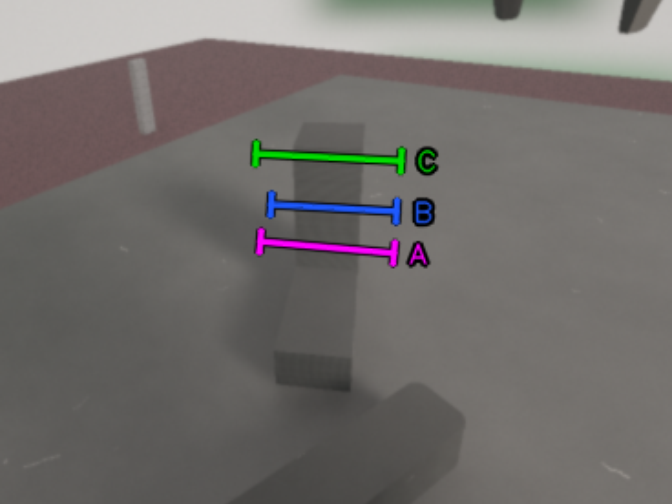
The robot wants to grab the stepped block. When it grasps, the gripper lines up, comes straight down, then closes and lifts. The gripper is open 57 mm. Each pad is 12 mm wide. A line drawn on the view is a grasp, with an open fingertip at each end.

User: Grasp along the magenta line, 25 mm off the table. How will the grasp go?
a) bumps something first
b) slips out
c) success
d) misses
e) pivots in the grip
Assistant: c
